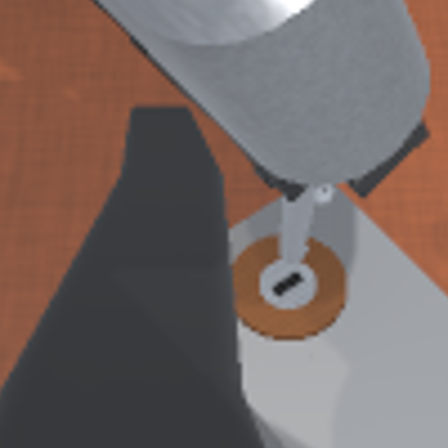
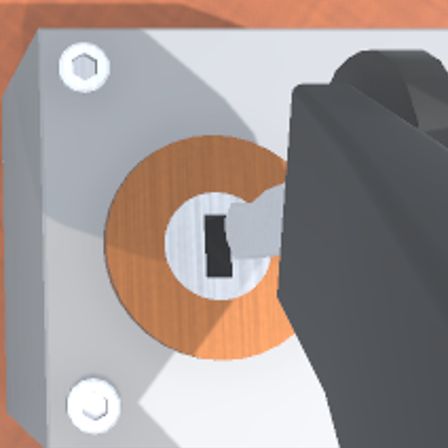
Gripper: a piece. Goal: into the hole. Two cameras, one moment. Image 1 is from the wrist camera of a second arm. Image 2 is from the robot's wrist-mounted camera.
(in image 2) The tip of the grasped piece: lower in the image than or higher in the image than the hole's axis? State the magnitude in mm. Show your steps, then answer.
Leading end at (237, 228), hole at (218, 245)
Gap along the axis ≈ 9.3 mm
Pushed straight in, it lands at (216, 232)
Its miss has a component of 13.3 px toward the top of the picture
Scale that way ≈ 8.16 px/mm
Offset = 13.3 / 8.16 = 1.6 mm
Final answer: Higher, 1.6 mm

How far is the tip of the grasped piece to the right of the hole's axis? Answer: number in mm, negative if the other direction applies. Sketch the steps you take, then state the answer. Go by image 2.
Leading end at (237, 228), hole at (218, 245)
Gap along the axis ≈ 9.3 mm
Pushed straight in, it lands at (216, 232)
Its miss has a component of 0.9 px to the left
Scale that way ≈ 8.09 px/mm
Offset = 0.9 / 8.09 = 0.1 mm
Final answer: -0.1
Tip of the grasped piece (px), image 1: (295, 258)
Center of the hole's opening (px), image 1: (287, 283)
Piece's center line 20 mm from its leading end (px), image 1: (299, 206)
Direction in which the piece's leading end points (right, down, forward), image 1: [0.13, 0.64, 0.76]
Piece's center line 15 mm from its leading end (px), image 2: (276, 219)
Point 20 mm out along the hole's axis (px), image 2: (266, 237)
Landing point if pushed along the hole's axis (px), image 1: (293, 279)
